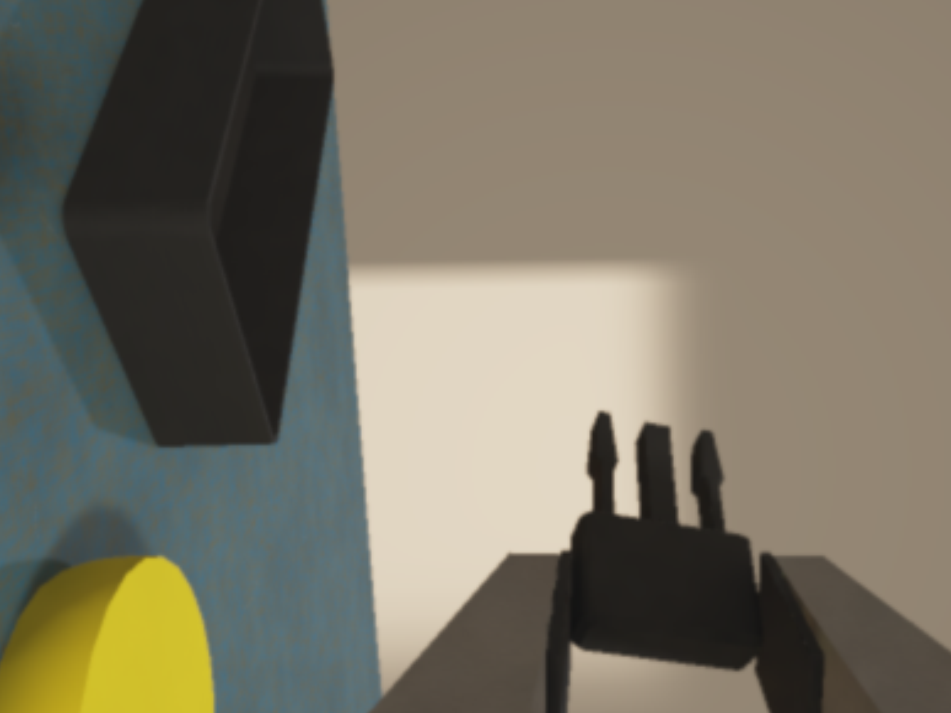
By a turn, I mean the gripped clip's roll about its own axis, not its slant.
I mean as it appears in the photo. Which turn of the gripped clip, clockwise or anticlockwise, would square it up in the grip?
Anticlockwise
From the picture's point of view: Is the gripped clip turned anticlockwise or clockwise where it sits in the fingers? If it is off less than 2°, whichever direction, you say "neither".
Clockwise
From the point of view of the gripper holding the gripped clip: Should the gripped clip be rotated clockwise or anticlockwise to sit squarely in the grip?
Anticlockwise
